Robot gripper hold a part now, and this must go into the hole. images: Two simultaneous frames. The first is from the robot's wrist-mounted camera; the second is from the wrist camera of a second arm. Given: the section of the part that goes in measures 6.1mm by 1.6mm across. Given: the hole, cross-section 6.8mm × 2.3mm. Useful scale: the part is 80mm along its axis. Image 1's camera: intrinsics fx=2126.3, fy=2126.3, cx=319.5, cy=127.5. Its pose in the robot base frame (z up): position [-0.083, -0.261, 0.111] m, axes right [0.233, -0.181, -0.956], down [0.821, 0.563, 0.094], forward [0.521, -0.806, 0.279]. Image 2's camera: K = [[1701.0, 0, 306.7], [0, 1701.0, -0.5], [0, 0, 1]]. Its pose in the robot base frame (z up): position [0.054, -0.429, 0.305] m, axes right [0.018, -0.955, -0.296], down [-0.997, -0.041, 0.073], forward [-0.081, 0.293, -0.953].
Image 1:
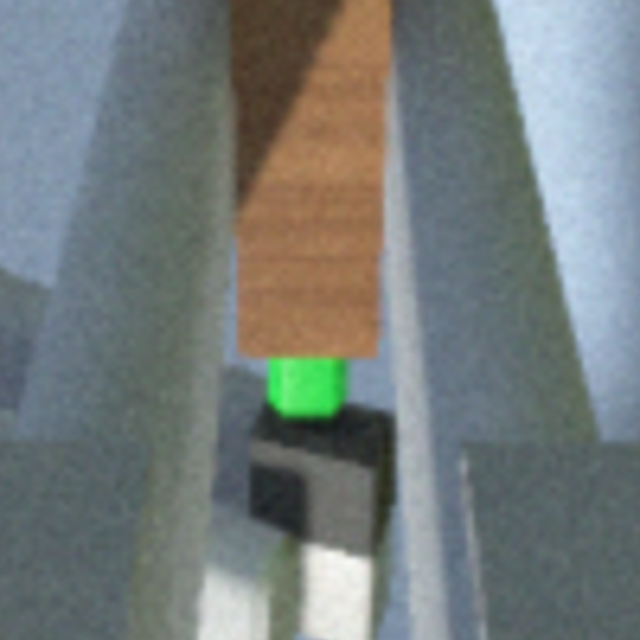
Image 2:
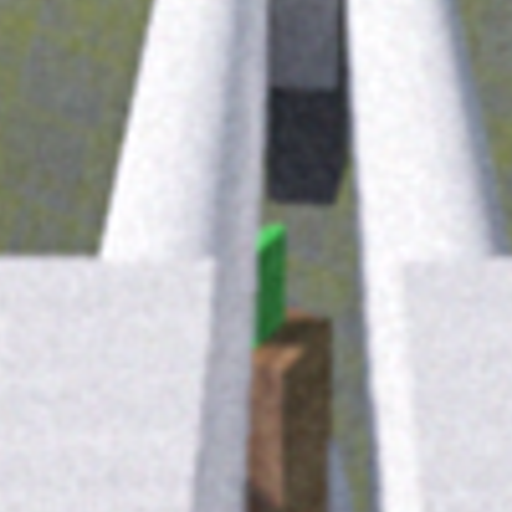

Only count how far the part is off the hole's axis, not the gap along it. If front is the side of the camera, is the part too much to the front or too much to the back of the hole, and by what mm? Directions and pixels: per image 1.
Too much to the front, 4 mm.

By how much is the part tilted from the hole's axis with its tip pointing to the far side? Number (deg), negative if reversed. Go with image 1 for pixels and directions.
0

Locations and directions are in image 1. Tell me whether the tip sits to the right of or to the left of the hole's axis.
left

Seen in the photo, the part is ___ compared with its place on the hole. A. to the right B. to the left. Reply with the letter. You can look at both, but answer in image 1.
B

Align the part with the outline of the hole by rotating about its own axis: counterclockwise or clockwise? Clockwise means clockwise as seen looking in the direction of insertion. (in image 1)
clockwise

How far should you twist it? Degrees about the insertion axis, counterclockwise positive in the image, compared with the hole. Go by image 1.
-19
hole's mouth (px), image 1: [324, 422]
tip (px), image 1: [307, 404]
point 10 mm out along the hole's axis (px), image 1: [325, 332]
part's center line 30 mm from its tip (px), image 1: [310, 96]
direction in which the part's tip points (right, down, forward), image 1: [-0.01, 0.78, 0.63]
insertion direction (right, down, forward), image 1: [-0.01, 0.78, 0.63]
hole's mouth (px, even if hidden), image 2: [309, 179]
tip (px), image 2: [263, 237]
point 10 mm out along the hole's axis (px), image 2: [308, 278]
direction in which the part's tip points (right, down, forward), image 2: [0.01, -0.94, -0.34]
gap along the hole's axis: 6 mm
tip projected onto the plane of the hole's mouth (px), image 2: [262, 176]
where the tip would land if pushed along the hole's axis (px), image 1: [307, 459]
